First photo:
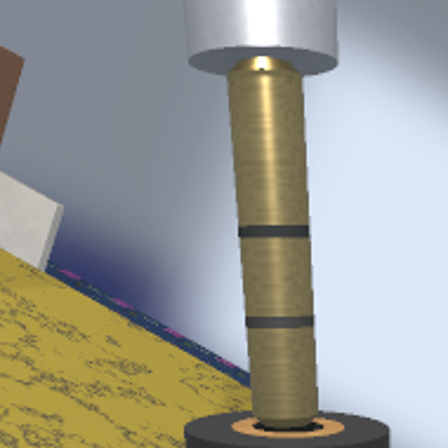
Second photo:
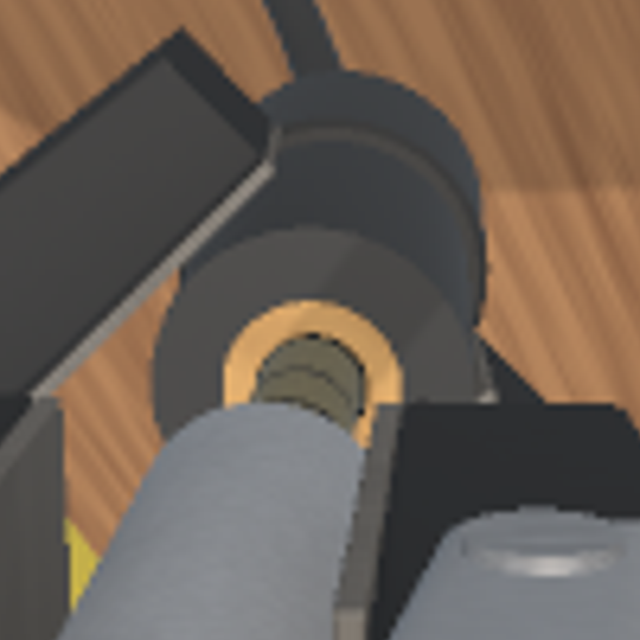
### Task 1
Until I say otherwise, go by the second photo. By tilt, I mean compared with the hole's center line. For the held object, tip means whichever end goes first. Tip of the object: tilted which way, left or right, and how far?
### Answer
2° to the right
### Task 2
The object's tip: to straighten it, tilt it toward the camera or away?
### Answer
Toward, by 2°.
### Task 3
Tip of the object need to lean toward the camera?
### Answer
Yes
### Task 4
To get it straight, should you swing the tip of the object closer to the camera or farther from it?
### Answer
closer
